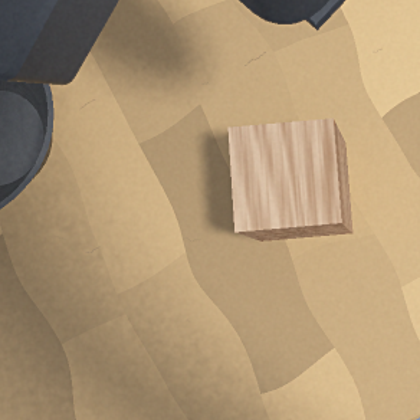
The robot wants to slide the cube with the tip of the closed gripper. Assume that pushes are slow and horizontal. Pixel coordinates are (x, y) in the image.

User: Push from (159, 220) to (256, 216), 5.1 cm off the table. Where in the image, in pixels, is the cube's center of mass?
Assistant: (294, 184)

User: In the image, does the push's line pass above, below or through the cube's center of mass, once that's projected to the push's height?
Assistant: Below it

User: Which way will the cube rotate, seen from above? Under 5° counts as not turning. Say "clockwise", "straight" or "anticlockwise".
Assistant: anticlockwise
